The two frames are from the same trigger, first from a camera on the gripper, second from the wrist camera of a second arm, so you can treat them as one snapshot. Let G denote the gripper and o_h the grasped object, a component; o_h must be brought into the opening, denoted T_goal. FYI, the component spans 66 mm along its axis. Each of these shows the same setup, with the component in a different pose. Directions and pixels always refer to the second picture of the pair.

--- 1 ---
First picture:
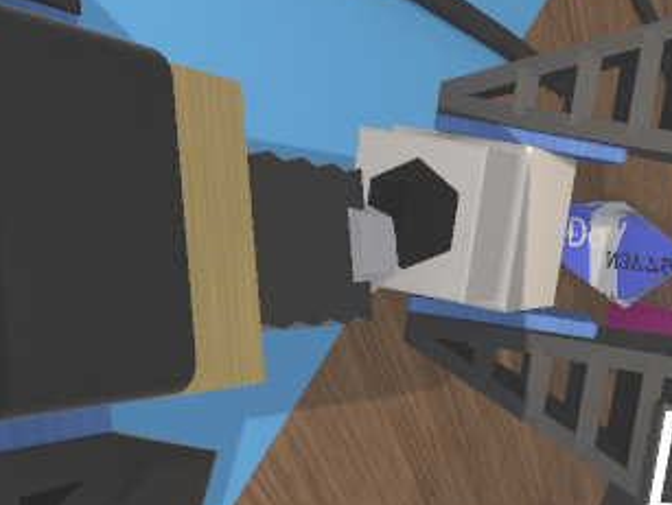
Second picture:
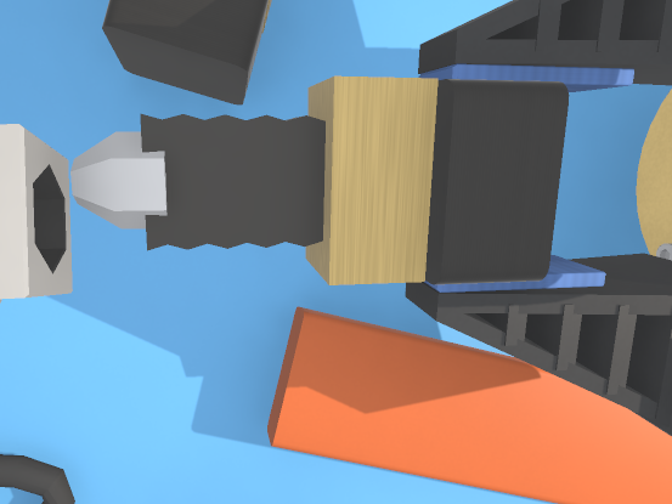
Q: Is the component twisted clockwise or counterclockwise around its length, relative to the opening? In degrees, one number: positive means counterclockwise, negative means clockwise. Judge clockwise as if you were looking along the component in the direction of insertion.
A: 15

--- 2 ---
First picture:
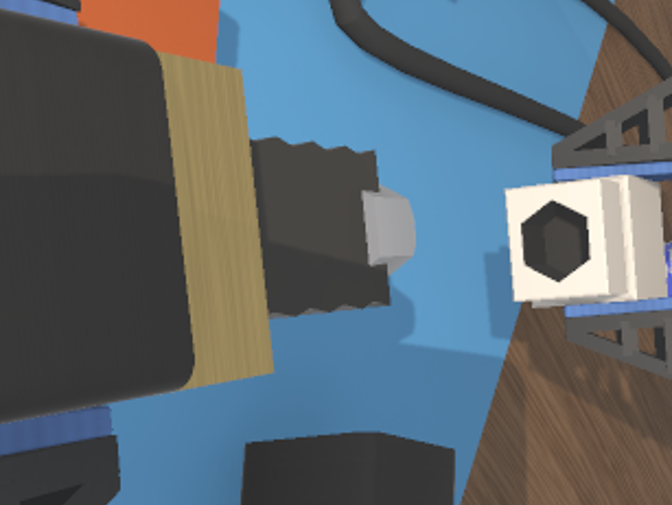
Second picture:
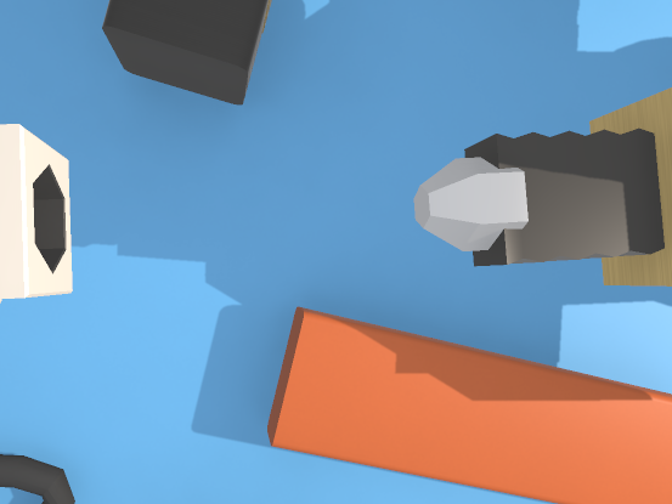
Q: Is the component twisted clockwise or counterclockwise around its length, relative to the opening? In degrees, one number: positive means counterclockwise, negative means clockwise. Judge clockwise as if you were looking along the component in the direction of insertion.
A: 0

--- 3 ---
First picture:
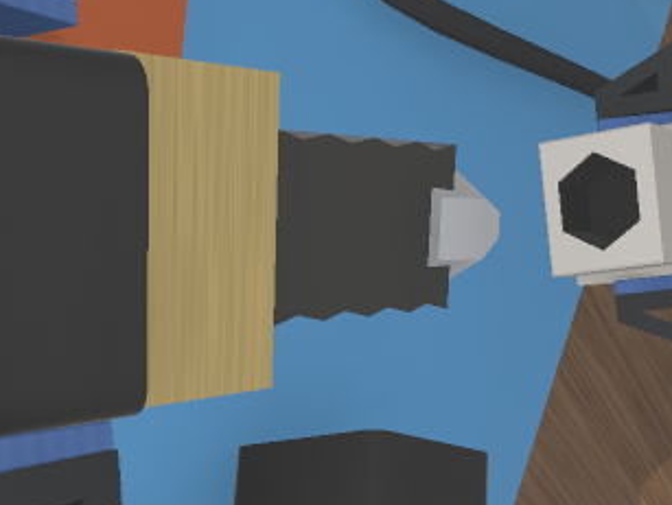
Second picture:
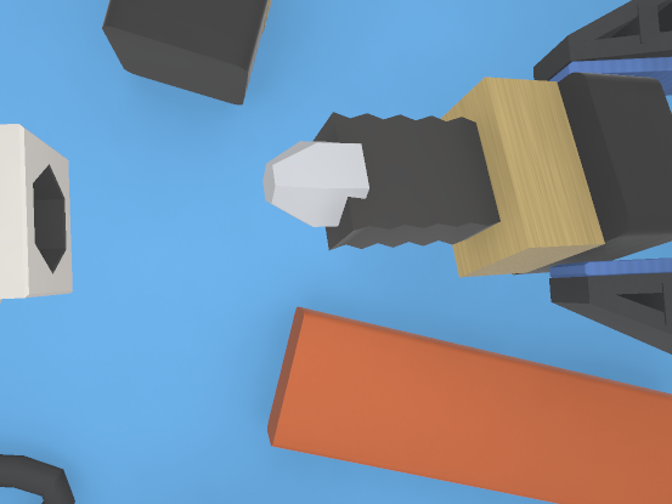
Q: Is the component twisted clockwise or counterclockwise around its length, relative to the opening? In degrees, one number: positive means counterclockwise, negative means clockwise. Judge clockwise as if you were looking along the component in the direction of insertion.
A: -14
